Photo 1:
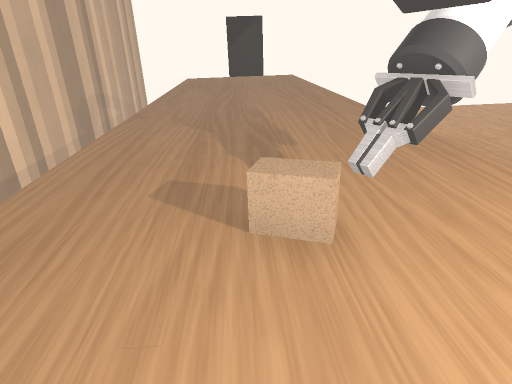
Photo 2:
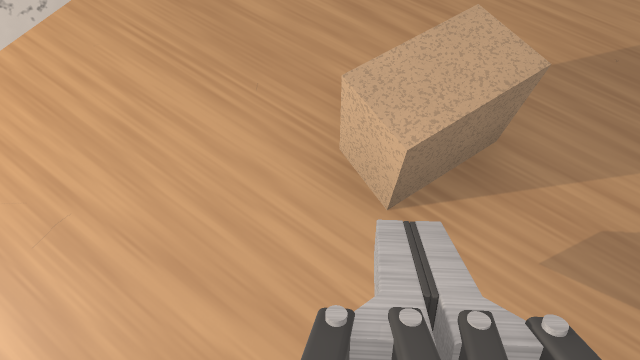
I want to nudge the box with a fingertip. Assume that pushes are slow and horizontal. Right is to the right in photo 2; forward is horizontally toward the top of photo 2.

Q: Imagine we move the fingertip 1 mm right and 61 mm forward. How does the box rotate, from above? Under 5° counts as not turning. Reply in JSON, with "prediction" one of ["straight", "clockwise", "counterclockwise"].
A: {"prediction": "clockwise"}

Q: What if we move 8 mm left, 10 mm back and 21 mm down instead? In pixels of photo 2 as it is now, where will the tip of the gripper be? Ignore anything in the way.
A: [376, 287]

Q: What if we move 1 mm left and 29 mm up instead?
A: [422, 205]
